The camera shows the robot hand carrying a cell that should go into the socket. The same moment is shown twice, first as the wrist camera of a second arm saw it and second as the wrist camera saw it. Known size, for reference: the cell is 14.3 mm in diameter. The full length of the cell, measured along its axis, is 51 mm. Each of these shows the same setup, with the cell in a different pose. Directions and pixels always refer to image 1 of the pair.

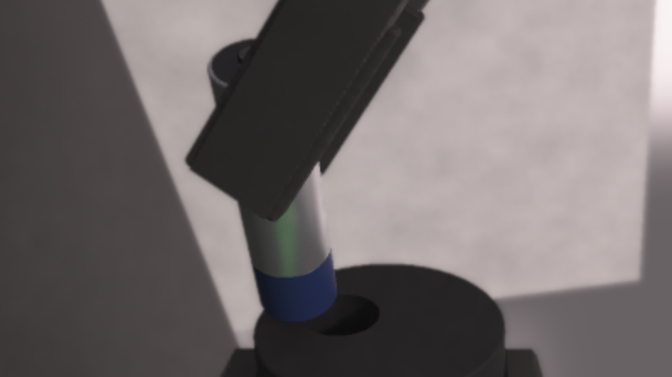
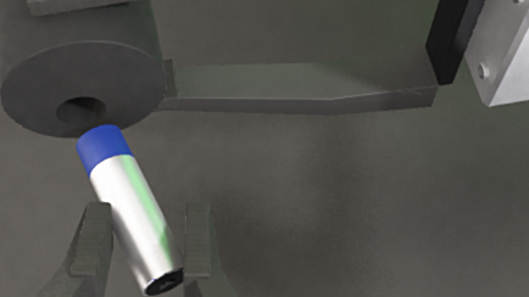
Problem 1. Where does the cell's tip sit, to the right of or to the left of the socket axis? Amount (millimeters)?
Left, 7.5 mm

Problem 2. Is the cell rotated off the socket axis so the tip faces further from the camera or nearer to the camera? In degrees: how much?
Further, 15 degrees

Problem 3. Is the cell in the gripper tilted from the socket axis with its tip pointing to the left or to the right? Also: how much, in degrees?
Right, 3 degrees

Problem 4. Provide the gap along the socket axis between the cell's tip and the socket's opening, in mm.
6.1 mm

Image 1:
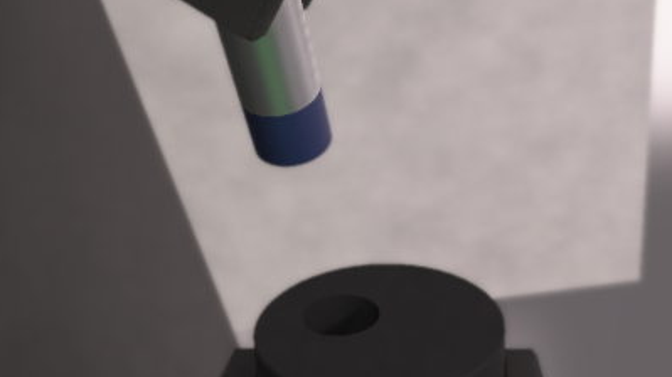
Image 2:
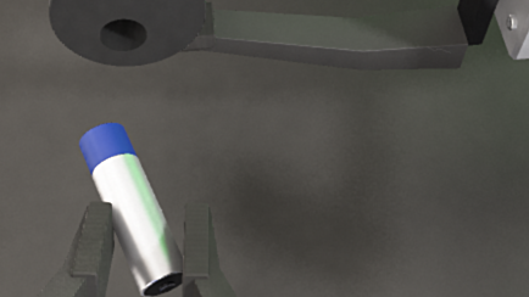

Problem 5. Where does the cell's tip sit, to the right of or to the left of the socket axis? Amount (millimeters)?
Left, 6.2 mm

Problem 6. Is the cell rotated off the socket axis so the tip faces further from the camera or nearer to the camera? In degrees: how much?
Further, 16 degrees

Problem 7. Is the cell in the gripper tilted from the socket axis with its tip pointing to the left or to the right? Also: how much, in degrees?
Right, 8 degrees

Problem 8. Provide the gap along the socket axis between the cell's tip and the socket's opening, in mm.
31.1 mm

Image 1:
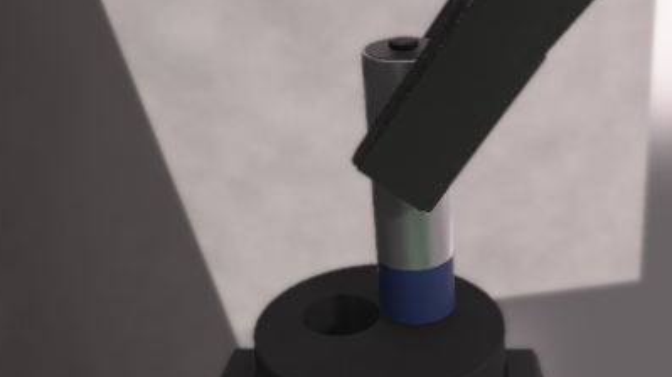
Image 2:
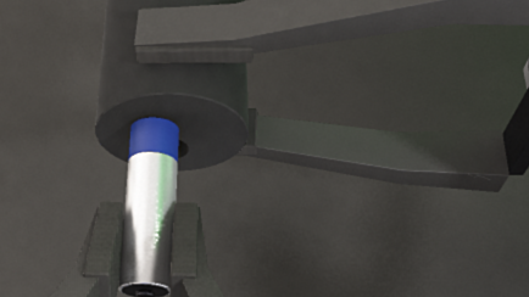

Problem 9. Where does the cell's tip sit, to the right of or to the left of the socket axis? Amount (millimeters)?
Right, 14.7 mm

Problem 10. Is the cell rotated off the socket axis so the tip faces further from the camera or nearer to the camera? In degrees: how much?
Nearer, 1 degree

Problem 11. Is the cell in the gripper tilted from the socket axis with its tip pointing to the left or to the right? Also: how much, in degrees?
Right, 2 degrees

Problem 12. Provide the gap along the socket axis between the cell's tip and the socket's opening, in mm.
1.1 mm

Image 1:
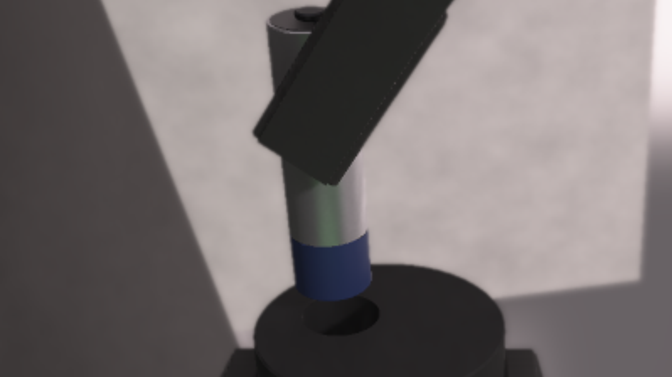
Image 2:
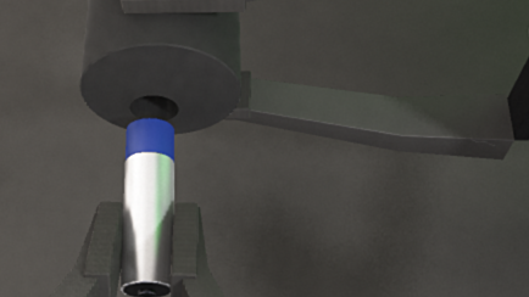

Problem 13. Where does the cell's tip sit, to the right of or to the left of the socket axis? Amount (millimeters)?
Left, 1.0 mm

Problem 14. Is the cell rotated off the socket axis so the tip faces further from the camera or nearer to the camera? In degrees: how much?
Further, 1 degree

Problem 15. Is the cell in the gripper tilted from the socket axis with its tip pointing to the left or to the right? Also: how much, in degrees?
Right, 1 degree

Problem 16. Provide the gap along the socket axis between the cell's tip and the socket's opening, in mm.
6.6 mm

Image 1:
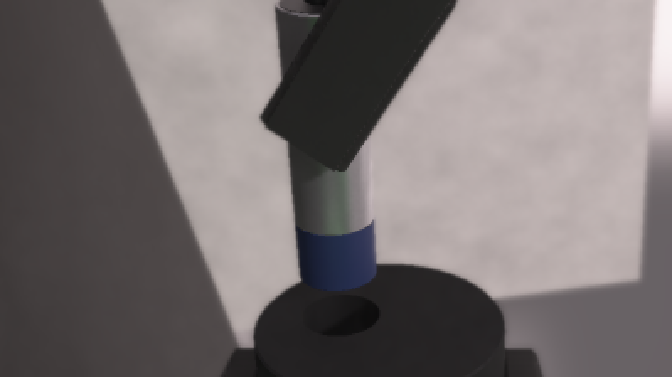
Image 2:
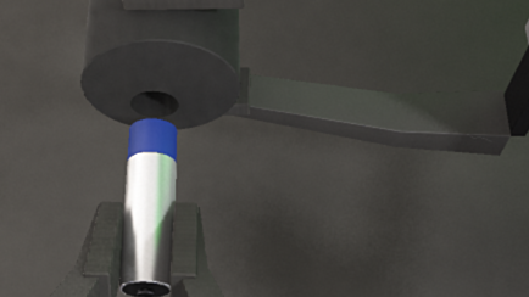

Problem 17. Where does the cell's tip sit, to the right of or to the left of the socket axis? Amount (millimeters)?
0.0 mm

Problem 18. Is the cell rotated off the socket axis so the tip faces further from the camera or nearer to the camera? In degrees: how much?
0 degrees

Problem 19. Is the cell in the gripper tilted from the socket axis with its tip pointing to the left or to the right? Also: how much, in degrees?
0 degrees

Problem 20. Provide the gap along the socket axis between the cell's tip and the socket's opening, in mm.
9.1 mm
